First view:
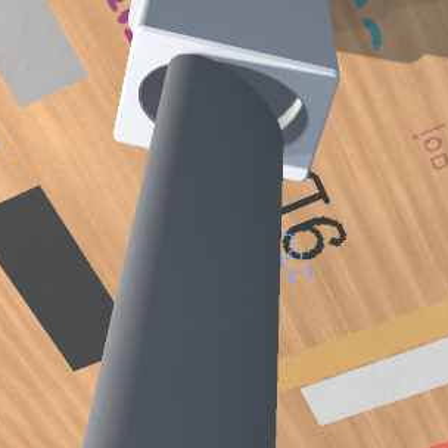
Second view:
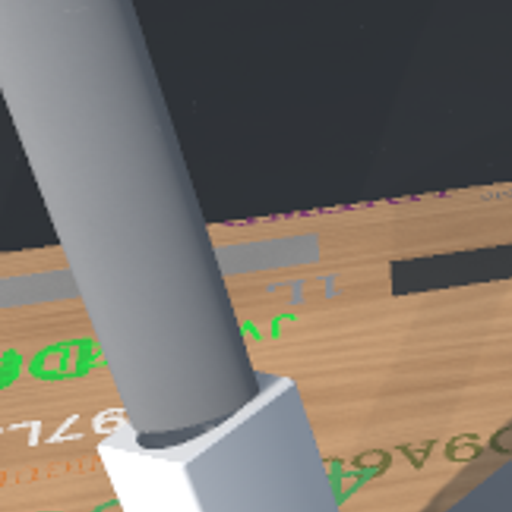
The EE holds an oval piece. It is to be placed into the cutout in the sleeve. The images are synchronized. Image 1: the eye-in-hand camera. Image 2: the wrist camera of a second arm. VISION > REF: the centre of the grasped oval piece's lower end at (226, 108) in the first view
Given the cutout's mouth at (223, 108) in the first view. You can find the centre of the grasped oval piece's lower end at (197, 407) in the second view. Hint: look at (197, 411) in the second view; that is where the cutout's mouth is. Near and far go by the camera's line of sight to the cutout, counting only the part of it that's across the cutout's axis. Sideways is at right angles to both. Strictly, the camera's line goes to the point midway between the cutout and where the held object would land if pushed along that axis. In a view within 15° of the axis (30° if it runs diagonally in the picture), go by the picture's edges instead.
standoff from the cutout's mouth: 0 mm
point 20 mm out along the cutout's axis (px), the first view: (219, 188)
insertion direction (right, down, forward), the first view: [0.08, -0.59, 0.80]
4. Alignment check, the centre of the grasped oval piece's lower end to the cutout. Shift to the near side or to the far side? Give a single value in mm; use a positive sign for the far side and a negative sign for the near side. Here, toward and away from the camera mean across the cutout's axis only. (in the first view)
0
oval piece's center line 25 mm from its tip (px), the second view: (142, 256)
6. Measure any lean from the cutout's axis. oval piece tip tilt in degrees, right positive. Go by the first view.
2
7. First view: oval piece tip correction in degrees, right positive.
-2
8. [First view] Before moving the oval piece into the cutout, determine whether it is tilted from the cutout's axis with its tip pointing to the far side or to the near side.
near side
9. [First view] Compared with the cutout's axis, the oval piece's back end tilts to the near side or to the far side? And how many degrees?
2° to the far side
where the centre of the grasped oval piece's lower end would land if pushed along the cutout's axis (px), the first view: (226, 107)
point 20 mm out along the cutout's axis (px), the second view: (151, 289)
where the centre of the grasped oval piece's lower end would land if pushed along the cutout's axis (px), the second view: (197, 409)
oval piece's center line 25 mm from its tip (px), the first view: (212, 221)
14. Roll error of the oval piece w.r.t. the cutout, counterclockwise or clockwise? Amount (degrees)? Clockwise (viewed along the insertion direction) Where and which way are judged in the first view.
31° clockwise
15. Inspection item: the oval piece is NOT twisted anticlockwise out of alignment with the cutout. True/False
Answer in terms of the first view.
True
